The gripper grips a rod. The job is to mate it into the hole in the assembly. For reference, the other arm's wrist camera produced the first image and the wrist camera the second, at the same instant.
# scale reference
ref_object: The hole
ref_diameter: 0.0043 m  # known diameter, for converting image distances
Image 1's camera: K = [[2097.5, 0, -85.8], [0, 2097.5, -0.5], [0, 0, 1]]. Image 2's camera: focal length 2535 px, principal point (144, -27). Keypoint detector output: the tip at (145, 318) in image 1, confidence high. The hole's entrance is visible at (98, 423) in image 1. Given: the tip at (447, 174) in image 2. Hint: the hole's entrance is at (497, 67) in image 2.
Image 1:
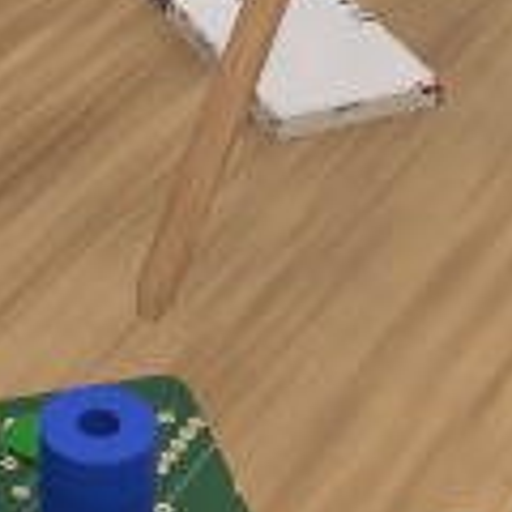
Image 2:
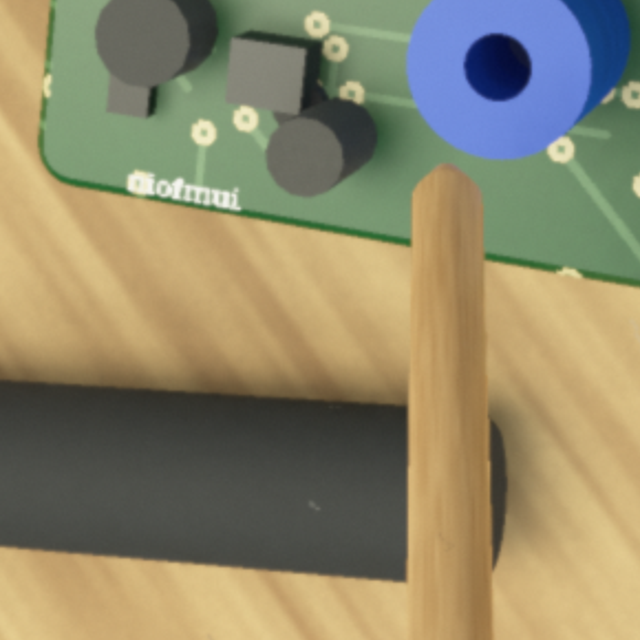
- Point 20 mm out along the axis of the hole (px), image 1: (99, 257)
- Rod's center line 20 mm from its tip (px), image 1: (219, 124)
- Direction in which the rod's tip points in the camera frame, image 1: [-0.33, 0.93, 0.14]
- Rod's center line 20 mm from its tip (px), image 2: (448, 409)
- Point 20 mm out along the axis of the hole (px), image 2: (420, 118)
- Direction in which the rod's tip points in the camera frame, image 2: [0.10, -0.54, 0.83]
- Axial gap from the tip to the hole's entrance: 11.9 mm
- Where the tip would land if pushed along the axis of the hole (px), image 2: (491, 139)
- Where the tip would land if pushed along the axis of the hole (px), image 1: (143, 415)

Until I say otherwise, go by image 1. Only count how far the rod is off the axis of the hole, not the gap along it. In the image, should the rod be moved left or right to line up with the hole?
Left

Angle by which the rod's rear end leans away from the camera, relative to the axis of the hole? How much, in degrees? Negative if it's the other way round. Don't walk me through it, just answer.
23

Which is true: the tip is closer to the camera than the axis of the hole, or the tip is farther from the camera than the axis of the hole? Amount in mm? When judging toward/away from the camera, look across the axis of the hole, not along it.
1.4 mm farther

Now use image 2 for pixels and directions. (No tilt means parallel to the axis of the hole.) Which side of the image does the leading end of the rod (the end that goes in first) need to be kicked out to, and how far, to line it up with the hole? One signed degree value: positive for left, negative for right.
-12°

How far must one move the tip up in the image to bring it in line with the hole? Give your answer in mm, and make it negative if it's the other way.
4.6
